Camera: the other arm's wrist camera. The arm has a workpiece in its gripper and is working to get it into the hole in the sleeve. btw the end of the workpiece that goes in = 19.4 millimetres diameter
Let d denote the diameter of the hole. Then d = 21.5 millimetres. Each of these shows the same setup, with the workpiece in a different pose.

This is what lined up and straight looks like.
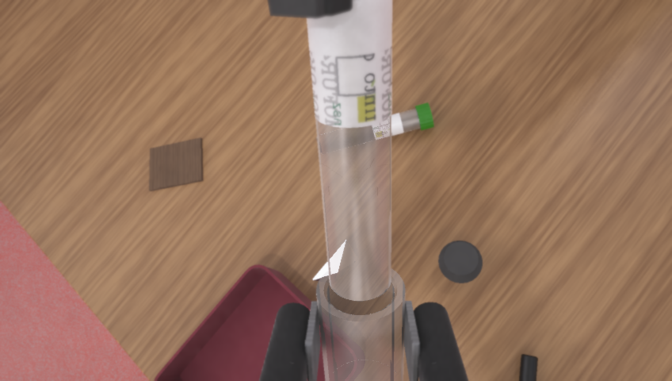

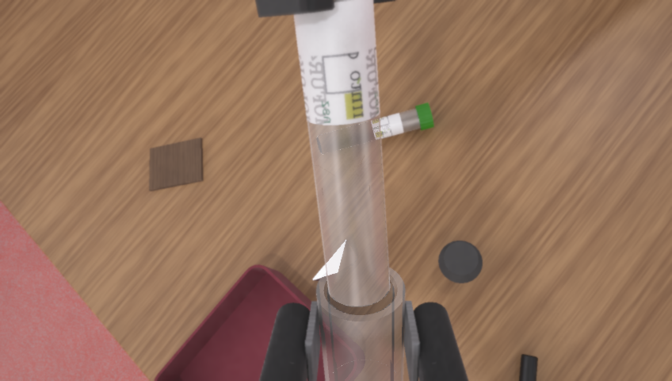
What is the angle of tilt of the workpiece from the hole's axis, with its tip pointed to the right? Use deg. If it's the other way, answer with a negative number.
2
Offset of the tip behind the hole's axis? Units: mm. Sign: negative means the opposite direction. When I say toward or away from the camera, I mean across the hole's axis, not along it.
-2
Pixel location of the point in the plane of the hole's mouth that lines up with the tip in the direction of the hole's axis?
(359, 292)
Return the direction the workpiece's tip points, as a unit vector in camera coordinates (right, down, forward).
[0.10, 0.92, 0.39]
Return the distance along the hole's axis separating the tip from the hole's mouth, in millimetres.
1

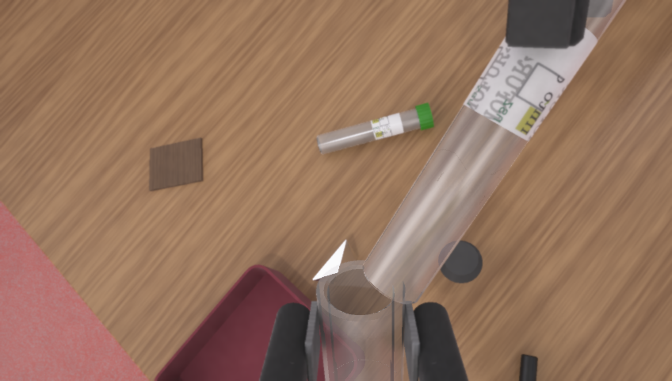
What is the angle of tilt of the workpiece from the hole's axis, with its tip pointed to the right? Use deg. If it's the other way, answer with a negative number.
-31
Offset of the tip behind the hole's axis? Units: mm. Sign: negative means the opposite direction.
-4
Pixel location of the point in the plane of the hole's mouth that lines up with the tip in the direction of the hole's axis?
(388, 298)
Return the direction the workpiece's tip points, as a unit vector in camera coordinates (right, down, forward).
[-0.47, 0.83, 0.29]
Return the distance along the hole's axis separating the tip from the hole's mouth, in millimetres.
6

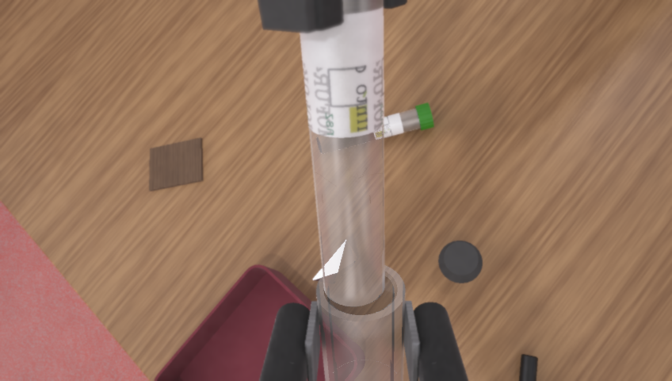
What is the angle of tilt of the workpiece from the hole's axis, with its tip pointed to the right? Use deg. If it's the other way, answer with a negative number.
0
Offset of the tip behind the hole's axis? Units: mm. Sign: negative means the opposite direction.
1
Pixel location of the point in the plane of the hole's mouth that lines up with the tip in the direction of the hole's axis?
(354, 287)
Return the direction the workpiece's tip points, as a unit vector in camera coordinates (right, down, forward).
[0.06, 0.87, 0.49]
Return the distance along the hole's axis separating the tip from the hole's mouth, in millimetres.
0

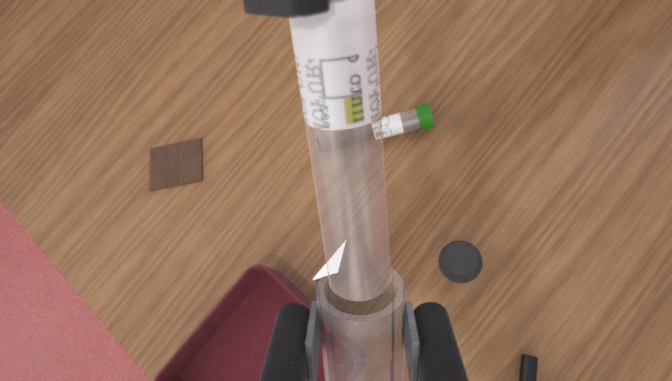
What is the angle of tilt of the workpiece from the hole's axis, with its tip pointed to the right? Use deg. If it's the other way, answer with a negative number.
3
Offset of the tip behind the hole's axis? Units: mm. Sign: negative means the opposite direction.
0
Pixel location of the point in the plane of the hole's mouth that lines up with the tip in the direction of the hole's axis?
(360, 288)
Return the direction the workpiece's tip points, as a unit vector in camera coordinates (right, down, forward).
[0.11, 0.86, 0.50]
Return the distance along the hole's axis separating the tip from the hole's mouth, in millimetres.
3

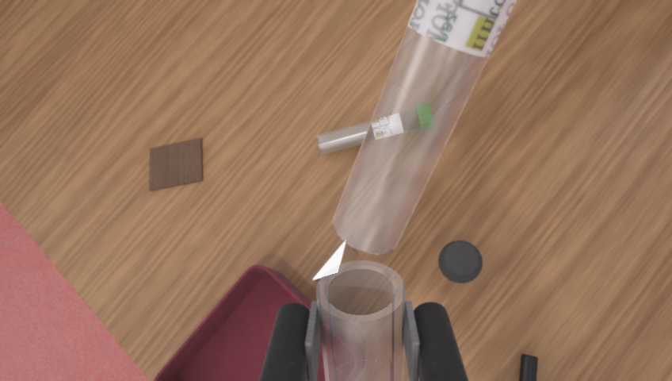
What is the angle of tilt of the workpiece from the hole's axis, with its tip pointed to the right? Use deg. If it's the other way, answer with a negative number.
-21
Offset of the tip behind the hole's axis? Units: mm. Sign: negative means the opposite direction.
-5
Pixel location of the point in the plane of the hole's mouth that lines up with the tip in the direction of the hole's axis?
(366, 298)
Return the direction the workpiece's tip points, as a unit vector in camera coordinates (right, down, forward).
[-0.31, 0.82, 0.47]
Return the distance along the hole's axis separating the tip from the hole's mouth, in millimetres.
24

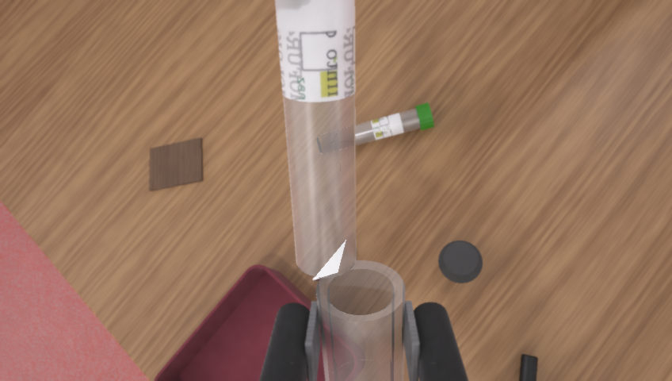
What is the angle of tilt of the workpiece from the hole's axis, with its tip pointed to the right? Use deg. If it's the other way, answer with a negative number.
-2
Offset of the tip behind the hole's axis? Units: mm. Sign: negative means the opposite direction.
7
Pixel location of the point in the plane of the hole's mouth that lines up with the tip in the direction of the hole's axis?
(327, 276)
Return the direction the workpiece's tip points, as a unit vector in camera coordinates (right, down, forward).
[0.03, 0.89, 0.46]
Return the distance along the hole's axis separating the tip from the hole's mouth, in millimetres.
6

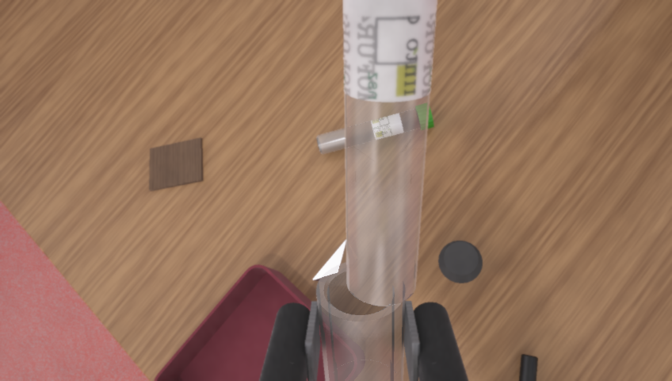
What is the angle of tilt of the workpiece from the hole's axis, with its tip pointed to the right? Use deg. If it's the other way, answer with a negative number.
-2
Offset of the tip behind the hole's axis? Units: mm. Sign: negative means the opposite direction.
-12
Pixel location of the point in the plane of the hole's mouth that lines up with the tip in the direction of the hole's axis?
(381, 314)
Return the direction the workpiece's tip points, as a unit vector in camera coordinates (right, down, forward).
[0.02, 0.89, 0.45]
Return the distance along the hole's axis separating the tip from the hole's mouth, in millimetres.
11
